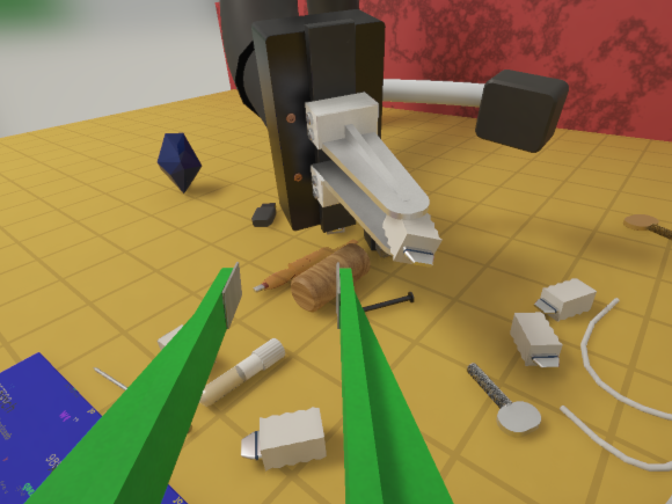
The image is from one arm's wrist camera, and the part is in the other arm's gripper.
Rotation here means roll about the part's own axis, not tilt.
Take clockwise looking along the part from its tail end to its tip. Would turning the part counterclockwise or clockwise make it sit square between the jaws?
Clockwise
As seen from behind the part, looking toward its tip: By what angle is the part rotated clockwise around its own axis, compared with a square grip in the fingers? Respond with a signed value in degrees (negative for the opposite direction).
-19.1
